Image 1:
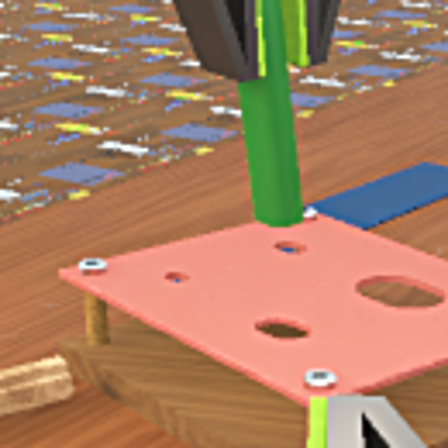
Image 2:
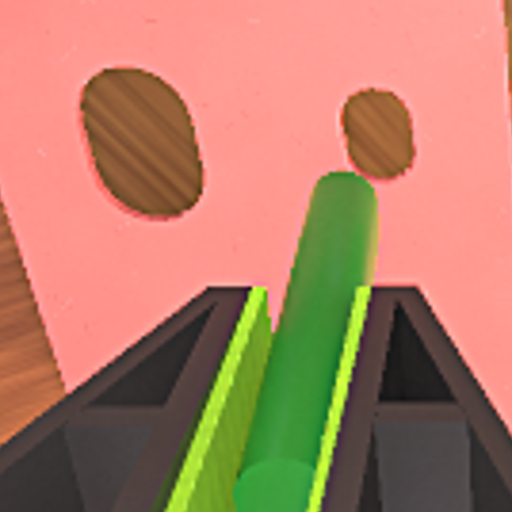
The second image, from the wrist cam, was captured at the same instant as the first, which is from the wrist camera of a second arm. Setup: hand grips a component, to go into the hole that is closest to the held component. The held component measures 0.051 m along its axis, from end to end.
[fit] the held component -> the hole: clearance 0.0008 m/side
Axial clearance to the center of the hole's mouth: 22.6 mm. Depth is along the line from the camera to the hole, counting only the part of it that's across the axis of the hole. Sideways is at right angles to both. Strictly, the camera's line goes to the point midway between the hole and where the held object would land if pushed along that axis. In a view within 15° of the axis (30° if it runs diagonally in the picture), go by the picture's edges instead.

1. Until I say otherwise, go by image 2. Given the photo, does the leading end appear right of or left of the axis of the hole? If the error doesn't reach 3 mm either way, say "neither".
neither
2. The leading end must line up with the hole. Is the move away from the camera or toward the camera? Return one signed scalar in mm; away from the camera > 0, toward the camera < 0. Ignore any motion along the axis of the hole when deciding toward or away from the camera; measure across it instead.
-0.5
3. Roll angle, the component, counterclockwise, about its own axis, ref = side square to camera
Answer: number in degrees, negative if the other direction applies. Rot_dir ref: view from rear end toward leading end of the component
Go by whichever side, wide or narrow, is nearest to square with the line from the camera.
+15
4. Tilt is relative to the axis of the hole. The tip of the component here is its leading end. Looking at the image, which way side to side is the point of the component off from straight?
Left
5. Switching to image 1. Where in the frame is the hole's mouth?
(283, 327)
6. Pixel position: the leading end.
(279, 218)
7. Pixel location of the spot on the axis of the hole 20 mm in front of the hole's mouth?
(281, 232)
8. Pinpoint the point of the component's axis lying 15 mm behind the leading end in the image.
(270, 143)
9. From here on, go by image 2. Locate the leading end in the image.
(345, 215)
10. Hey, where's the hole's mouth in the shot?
(376, 137)
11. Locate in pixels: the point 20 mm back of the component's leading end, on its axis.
(328, 305)
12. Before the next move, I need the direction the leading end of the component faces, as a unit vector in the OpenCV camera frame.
[-0.03, -0.55, 0.83]
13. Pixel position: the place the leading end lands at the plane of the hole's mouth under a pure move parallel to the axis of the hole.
(377, 142)
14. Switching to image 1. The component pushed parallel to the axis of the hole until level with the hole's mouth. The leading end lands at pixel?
(281, 326)
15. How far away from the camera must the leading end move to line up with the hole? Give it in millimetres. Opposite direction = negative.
-0.5
